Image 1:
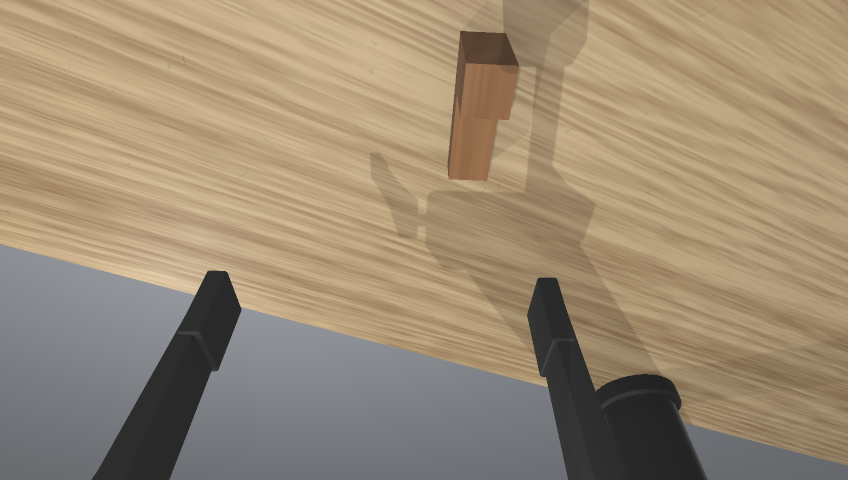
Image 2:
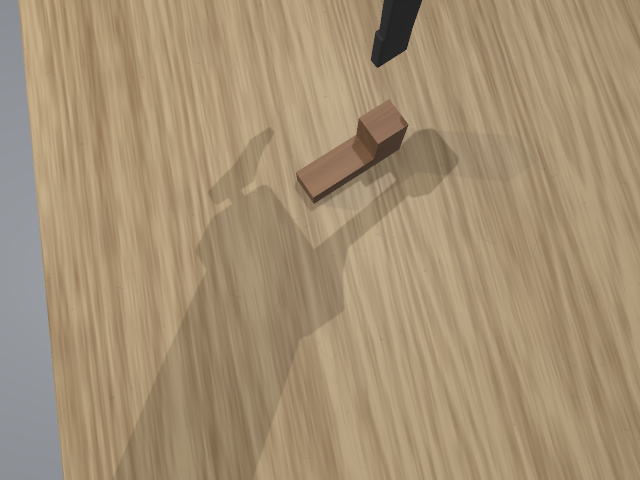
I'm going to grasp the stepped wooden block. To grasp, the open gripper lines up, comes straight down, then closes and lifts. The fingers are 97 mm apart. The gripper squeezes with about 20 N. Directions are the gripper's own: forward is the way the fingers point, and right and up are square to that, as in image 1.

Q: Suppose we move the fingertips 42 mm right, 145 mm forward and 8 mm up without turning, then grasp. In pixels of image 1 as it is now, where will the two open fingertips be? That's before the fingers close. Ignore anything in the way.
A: (389, 87) and (562, 92)

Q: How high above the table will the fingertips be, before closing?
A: 17 mm

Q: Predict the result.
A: It's held firmly, and lifts cleanly.
